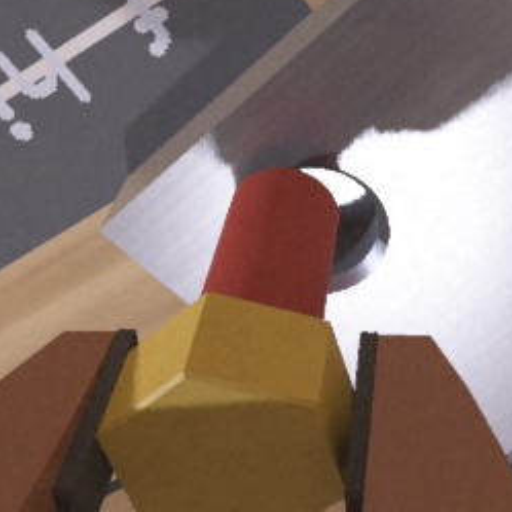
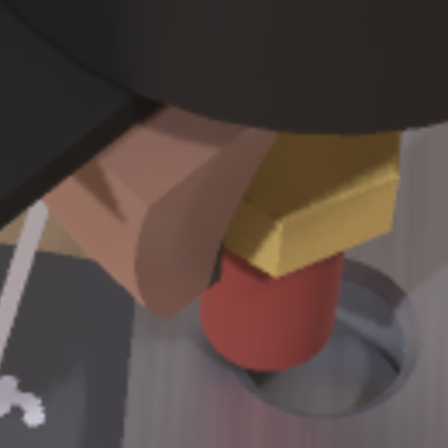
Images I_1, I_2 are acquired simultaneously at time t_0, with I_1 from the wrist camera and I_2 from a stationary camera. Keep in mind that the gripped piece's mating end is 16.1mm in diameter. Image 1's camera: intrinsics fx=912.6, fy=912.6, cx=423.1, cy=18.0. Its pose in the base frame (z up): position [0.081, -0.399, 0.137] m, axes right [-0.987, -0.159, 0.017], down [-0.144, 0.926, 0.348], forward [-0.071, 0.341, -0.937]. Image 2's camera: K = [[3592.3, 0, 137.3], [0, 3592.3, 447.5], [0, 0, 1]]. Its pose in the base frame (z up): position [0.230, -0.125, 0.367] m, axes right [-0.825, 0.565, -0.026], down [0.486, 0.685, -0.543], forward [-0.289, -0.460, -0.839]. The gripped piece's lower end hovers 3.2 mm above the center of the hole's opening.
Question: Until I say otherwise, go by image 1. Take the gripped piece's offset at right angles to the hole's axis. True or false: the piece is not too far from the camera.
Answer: True

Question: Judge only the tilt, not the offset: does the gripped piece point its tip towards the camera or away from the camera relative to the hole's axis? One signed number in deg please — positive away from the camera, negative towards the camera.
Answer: -6

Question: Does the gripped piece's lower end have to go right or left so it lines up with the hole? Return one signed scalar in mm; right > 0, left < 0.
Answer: 5

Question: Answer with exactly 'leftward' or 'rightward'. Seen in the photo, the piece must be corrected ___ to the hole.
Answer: rightward
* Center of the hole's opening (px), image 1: (314, 231)
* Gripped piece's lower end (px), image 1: (284, 212)
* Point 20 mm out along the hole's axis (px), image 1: (299, 316)
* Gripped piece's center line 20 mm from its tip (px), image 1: (262, 309)
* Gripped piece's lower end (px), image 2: (267, 311)
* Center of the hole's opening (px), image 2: (323, 336)
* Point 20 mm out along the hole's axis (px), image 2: (326, 236)
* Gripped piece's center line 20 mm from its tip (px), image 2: (277, 223)
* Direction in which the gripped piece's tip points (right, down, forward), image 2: [-0.02, 0.47, 0.88]
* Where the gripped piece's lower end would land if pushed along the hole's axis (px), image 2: (267, 327)
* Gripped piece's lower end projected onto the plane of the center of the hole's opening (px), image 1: (287, 200)

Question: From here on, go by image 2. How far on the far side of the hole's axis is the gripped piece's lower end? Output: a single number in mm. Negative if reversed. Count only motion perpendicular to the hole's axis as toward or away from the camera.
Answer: 1

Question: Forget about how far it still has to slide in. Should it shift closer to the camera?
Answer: Yes
